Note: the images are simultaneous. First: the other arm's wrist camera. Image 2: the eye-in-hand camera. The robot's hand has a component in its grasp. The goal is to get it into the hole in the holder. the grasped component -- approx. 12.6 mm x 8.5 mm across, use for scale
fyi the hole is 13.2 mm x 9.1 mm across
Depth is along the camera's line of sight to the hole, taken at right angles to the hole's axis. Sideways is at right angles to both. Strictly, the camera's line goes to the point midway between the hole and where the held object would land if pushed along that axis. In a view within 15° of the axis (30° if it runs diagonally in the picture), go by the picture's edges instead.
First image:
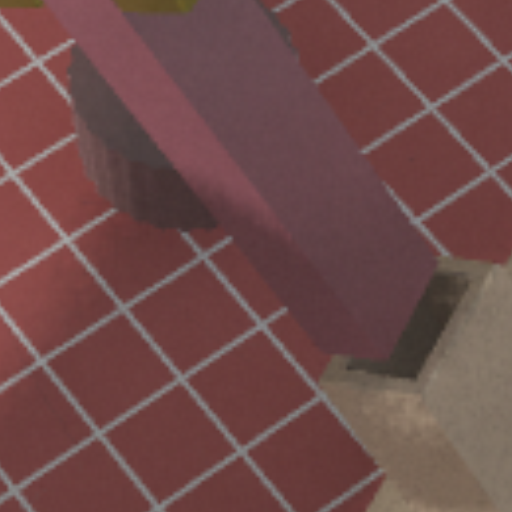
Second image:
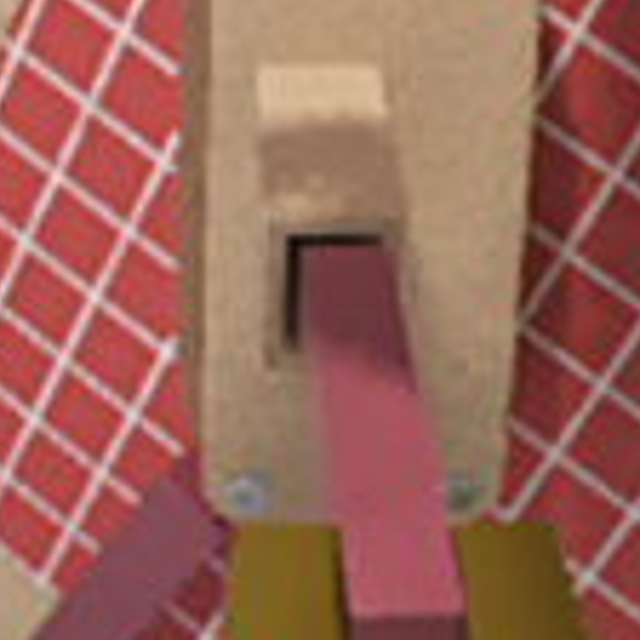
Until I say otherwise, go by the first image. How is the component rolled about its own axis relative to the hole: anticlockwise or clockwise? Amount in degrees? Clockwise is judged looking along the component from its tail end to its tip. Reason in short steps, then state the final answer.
Across its tip, its midline runs from [355, 359] to [407, 261]
Matched to the hole, that would run from [354, 358] to [409, 261]
So it's rolled about 1° anticlockwise
Final answer: anticlockwise, 1°
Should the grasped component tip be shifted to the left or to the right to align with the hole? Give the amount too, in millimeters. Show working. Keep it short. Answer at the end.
Tip at [381, 309], hole at [407, 321]
Gap along the axis ≈ 3.0 mm
Pushed straight in, it lands at [394, 327]
Its miss has a component of 14.6 px to the left
Scale that way ≈ 9.69 px/mm
Offset = 14.6 / 9.69 = 1.5 mm
Final answer: right, 1.5 mm
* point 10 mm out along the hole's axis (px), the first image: [366, 259]
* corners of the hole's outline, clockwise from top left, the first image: [401, 266], [471, 276], [413, 377], [343, 365]
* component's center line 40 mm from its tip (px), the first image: [184, 44]
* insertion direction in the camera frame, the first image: [0.43, 0.60, 0.67]
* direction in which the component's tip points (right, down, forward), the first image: [0.46, 0.59, 0.67]
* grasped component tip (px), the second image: [343, 300]
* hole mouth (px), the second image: [330, 295]
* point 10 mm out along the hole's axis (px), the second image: [334, 344]
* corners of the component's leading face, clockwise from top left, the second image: [301, 244], [387, 242], [384, 355], [299, 357]
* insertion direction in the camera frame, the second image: [-0.01, -0.31, 0.95]
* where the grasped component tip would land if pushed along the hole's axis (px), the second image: [341, 286]
